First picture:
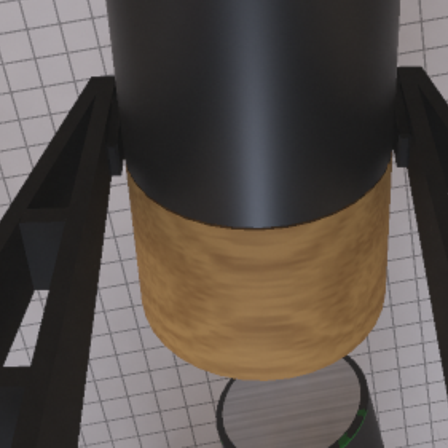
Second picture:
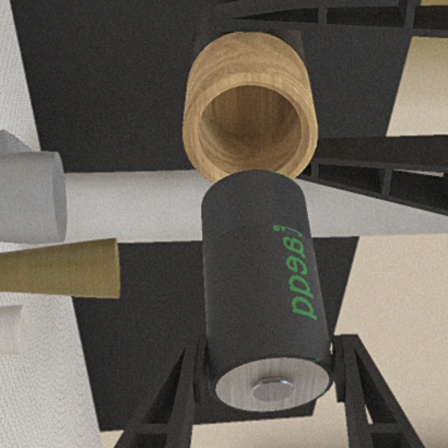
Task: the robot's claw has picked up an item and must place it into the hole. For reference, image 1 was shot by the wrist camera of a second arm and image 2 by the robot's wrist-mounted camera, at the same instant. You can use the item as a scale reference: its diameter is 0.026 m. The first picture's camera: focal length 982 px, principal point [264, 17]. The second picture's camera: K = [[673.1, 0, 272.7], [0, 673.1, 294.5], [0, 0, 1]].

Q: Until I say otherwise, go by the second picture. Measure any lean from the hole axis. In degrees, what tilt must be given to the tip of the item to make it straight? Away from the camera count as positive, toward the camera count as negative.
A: +12°
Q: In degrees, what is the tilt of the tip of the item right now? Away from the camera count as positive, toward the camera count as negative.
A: -12°
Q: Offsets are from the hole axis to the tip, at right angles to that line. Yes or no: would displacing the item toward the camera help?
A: Yes
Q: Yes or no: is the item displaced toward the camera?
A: No
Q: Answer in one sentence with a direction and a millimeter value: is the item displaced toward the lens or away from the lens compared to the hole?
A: It is displaced 3.9 mm away from the lens.
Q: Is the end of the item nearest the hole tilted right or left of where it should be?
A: left
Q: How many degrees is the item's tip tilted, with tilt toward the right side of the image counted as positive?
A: -3°
